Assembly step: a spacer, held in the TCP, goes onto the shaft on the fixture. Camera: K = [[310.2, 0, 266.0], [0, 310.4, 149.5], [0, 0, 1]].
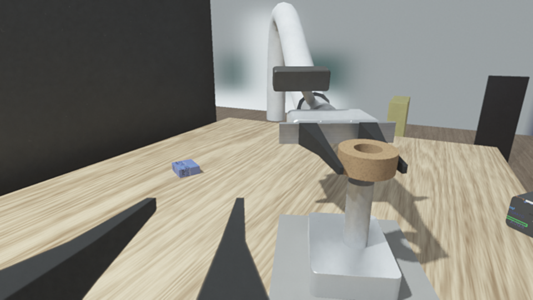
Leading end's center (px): (365, 169)
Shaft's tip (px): (361, 181)
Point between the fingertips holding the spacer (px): (373, 170)
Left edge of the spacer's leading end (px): (336, 165)
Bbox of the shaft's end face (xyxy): [347, 176, 374, 186]
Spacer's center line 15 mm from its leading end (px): (367, 152)
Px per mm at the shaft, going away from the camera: 0.5
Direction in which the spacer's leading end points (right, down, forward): [0.00, 0.94, 0.35]

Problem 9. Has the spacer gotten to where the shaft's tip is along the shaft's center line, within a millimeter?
No
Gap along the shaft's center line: 9.9 mm
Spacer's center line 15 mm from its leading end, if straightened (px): (367, 151)
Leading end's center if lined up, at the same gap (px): (362, 169)
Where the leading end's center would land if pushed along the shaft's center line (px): (364, 180)

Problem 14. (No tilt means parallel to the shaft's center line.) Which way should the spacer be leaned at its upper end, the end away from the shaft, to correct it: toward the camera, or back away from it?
Back away from it

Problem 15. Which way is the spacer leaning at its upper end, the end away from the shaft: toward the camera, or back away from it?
Toward the camera

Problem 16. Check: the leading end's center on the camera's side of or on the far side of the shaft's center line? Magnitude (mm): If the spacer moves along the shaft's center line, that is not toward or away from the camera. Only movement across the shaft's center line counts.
Far side, 2.8 mm

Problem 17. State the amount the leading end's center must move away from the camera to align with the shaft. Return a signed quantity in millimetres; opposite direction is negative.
-2.8
